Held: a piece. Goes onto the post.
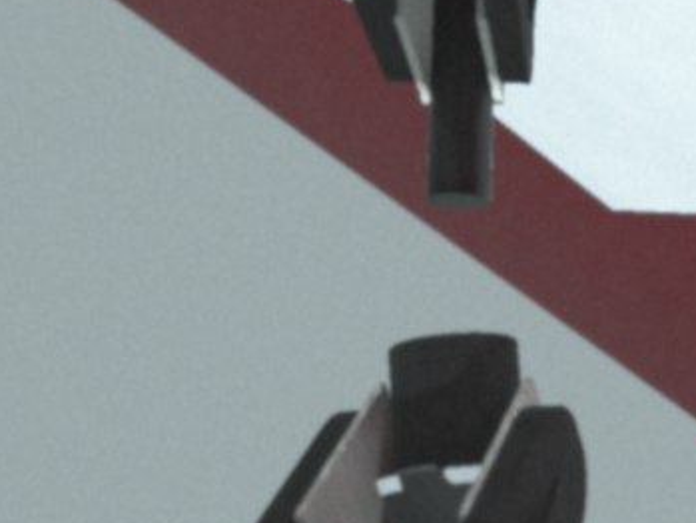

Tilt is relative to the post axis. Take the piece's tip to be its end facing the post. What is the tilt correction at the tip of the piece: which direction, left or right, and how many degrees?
Right, 6.2°
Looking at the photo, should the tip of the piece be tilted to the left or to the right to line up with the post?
To the right.
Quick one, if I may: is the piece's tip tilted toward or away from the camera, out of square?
Away
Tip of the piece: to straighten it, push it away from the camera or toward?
Toward
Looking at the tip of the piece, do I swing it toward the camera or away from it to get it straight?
Toward
